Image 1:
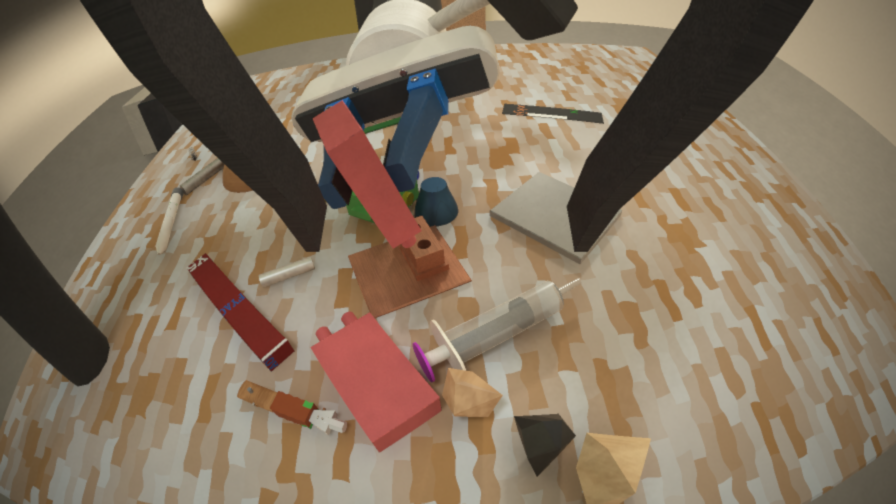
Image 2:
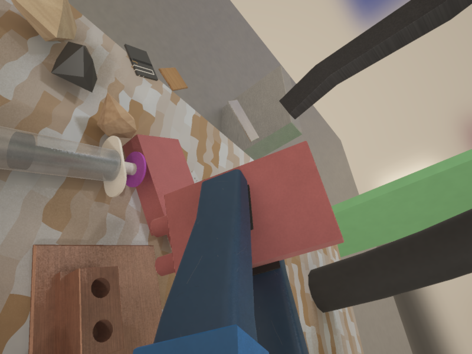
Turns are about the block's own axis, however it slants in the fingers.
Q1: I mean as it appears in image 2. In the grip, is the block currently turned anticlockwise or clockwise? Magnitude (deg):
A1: Anticlockwise, 28°
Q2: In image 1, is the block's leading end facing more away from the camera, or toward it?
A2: Away
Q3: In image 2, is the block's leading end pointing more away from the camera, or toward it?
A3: Away
